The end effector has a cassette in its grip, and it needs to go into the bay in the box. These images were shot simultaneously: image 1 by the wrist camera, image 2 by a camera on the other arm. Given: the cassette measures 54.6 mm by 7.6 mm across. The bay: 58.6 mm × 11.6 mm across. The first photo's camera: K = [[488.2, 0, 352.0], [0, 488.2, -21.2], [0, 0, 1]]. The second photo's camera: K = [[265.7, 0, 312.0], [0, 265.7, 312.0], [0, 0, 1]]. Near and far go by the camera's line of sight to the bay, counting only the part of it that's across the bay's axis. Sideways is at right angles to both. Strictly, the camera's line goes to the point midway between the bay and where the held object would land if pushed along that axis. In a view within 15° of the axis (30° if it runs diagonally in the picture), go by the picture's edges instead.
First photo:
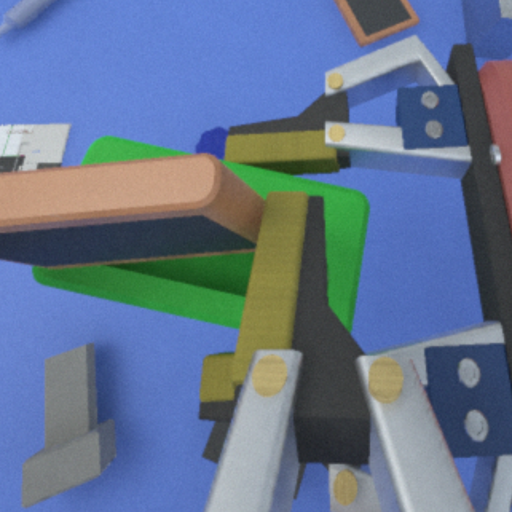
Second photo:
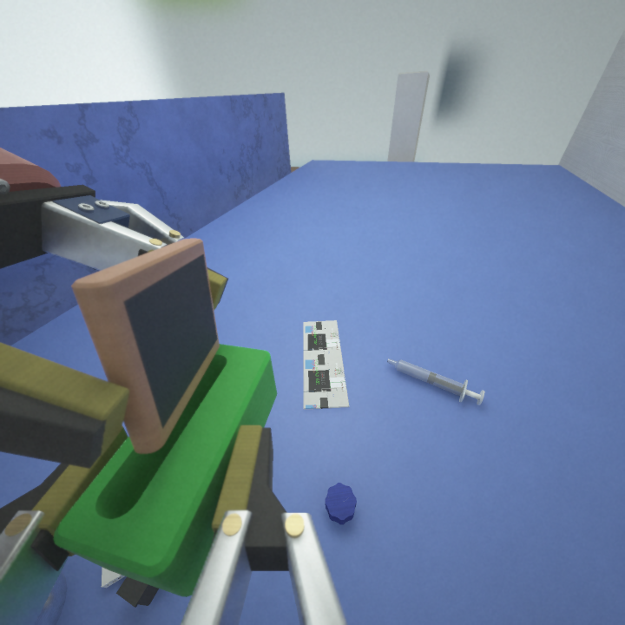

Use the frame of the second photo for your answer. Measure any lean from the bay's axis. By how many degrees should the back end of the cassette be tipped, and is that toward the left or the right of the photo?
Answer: 9°, toward the left.
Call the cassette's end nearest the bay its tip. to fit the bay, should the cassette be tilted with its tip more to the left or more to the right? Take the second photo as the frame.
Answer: right
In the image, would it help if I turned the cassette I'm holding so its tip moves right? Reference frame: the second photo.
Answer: Yes
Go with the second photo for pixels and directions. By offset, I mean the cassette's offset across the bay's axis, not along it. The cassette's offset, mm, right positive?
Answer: 7.3 mm
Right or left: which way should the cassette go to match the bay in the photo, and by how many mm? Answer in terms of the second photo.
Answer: Left, 7.3 mm
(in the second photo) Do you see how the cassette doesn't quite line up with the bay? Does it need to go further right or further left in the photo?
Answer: It needs to go further left.
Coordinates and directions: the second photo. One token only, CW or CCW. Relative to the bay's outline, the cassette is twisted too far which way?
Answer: CCW
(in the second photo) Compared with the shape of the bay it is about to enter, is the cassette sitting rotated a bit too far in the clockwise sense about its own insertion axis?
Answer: No
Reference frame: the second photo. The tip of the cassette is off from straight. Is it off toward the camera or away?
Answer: toward
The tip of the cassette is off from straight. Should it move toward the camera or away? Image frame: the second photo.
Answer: away
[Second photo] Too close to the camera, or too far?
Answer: Too far.
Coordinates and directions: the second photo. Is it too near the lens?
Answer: No
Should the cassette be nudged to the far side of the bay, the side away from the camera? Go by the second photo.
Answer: No
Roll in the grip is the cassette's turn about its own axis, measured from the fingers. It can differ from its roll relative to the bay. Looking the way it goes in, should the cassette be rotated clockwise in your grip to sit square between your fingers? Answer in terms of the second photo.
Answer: Yes
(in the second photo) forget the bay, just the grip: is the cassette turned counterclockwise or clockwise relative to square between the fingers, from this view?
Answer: counterclockwise
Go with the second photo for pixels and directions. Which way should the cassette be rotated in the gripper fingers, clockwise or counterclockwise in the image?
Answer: Clockwise
